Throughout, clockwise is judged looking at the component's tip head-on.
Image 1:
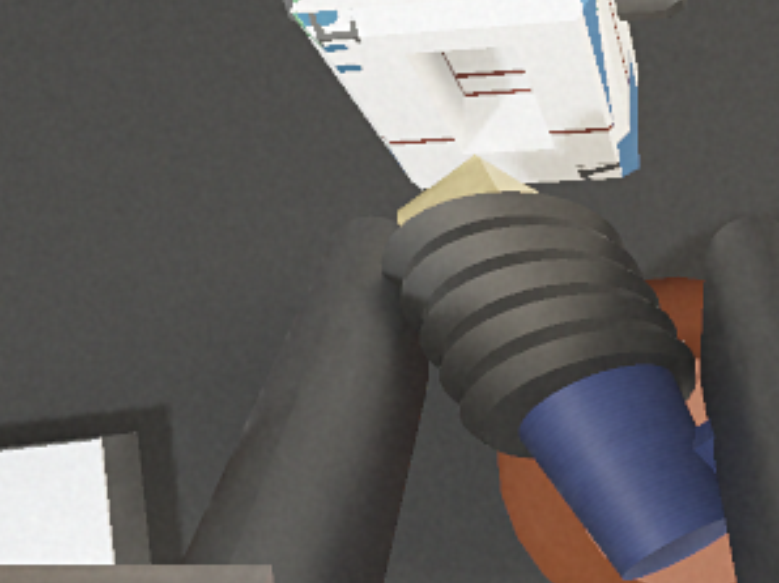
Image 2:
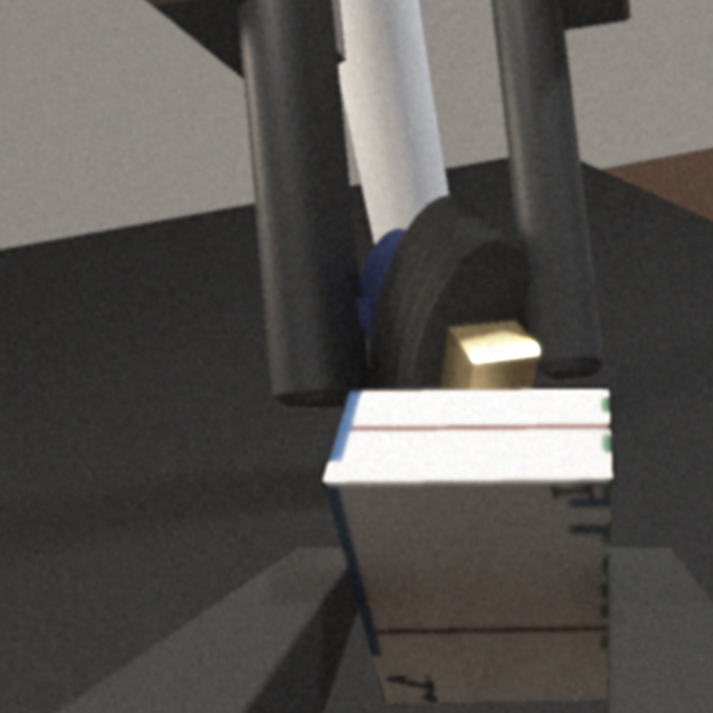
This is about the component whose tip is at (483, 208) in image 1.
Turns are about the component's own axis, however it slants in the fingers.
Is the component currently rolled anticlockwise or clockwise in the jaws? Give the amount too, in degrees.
23° clockwise
